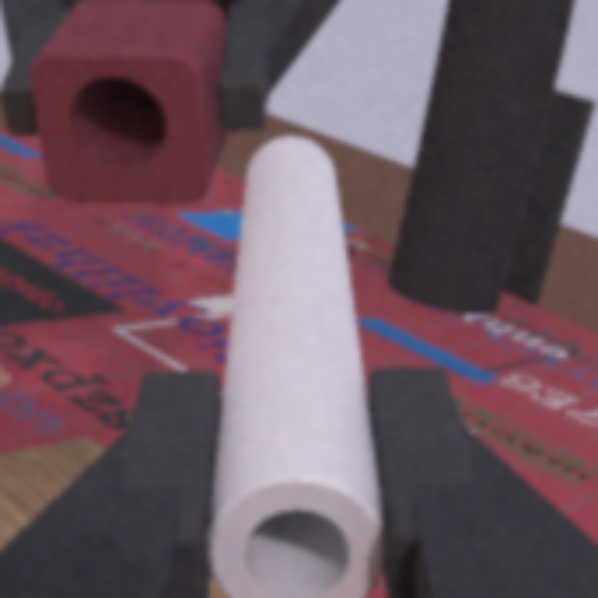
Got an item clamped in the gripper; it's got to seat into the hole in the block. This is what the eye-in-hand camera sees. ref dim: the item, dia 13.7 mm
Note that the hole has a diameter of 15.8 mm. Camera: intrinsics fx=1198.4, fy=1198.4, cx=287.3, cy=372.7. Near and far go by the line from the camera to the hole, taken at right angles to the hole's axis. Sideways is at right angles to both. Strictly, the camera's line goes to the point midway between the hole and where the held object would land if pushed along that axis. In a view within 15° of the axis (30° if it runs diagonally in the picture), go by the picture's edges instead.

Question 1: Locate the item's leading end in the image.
[291, 180]

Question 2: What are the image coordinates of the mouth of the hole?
[118, 123]

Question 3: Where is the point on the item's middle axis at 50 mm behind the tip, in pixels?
[292, 295]

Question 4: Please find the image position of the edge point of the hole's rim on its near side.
[132, 79]

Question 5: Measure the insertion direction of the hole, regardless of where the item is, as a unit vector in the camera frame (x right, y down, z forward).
[0.10, -0.57, 0.82]

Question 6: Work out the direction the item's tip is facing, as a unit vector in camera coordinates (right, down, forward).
[0.00, -0.42, 0.91]

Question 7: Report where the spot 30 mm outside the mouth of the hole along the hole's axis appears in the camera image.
[72, 209]

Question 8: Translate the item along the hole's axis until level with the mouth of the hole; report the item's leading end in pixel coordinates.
[295, 162]

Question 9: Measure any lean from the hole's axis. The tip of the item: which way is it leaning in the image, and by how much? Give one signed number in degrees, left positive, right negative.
1.6°

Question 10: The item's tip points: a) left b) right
a

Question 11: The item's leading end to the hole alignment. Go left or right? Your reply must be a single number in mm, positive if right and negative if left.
-28.5

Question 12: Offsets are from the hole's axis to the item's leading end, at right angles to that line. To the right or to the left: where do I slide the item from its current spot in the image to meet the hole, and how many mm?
To the left, 28.5 mm

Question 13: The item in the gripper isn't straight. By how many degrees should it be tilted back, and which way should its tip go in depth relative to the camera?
11.8°, tip toward the camera

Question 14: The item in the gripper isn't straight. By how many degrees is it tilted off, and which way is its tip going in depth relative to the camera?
11.8°, tip away from the camera
